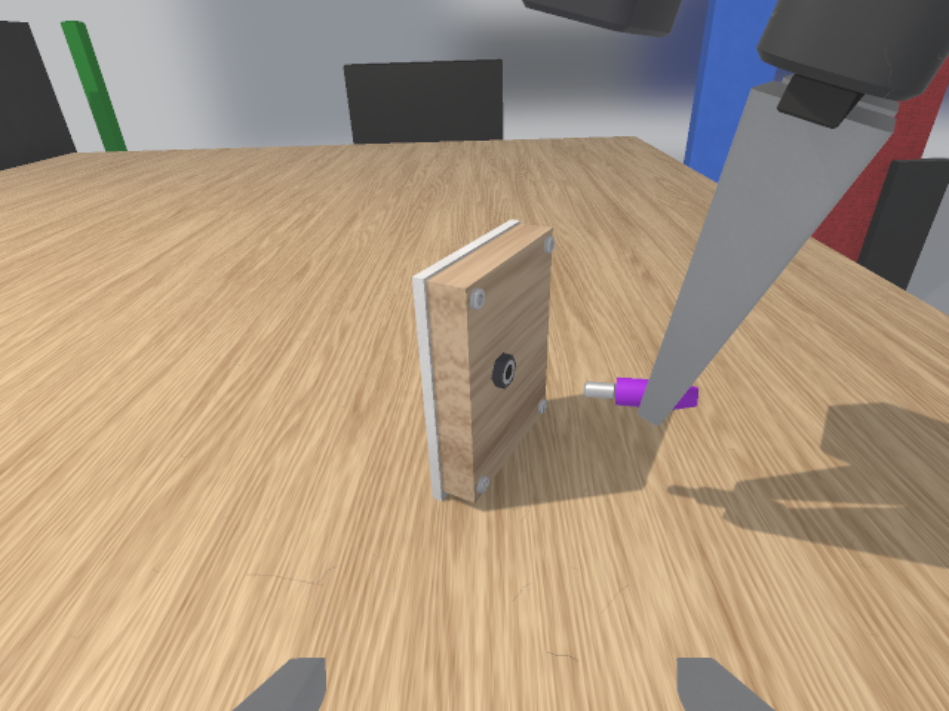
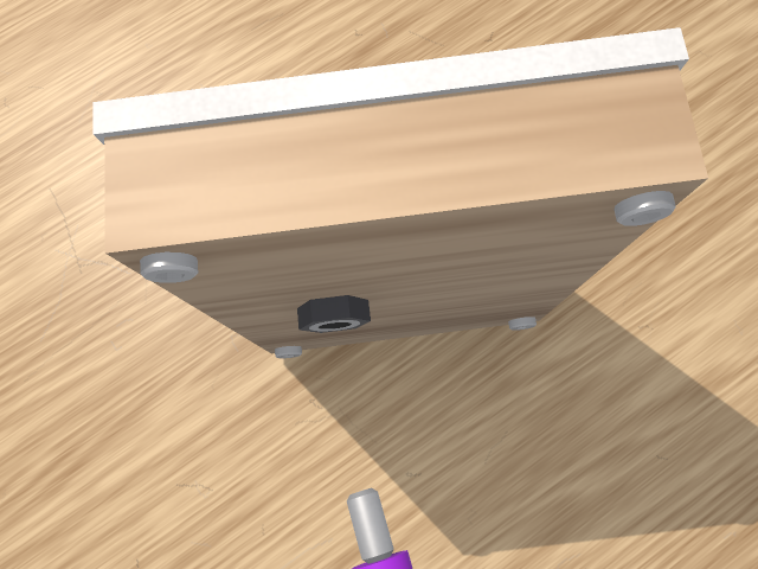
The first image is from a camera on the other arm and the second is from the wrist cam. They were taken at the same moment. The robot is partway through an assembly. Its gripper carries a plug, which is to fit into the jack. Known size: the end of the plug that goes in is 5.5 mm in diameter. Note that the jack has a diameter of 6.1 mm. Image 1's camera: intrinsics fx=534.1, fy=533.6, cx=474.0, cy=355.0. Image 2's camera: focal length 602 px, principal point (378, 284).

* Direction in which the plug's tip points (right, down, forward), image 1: [-0.94, -0.05, 0.34]
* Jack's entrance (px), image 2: (334, 325)
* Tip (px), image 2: (360, 491)
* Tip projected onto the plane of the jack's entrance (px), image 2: (343, 324)
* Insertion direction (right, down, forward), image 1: [-0.87, -0.22, 0.44]
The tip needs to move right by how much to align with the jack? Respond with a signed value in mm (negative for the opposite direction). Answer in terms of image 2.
-1.6
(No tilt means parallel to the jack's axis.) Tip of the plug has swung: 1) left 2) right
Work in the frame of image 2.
1
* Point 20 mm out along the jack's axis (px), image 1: (559, 385)
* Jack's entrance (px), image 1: (508, 372)
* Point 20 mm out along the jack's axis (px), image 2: (346, 438)
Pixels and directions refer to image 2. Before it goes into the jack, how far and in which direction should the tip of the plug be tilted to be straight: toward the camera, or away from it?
6.5° toward the camera
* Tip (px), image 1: (584, 388)
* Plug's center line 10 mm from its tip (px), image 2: (377, 553)
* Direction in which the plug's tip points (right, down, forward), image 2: [-0.29, -0.90, 0.34]
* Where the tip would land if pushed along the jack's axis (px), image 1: (510, 369)
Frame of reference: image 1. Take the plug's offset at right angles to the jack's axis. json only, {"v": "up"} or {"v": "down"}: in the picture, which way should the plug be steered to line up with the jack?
{"v": "down"}
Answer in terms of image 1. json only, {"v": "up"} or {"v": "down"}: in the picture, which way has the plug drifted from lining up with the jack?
{"v": "up"}
